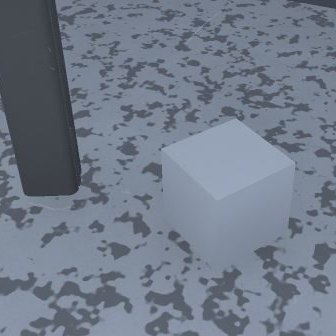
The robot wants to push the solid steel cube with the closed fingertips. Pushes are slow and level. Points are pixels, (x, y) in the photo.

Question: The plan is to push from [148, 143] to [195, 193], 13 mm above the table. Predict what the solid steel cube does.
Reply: It slides, and turns counterclockwise by about 25° (seen from above).
